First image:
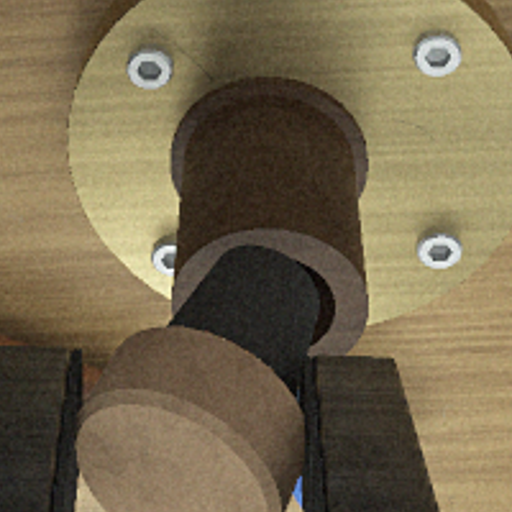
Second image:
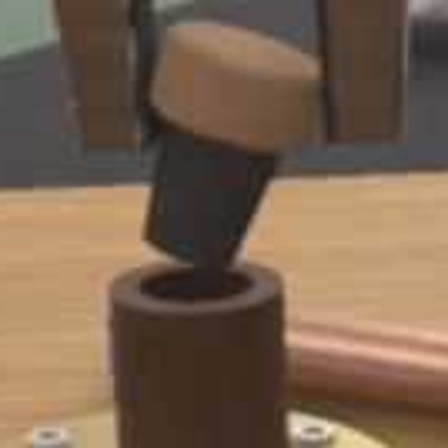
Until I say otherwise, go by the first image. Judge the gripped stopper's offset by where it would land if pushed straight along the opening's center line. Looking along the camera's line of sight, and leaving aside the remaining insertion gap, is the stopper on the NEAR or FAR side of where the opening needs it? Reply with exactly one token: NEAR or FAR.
NEAR
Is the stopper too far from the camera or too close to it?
Too close to the camera, by 10.2 mm.
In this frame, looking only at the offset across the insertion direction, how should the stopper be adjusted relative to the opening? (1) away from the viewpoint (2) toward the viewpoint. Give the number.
1
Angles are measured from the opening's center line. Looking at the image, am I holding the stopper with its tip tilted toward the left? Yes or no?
No
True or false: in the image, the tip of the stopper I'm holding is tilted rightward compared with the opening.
True
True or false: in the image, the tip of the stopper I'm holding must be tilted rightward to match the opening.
False
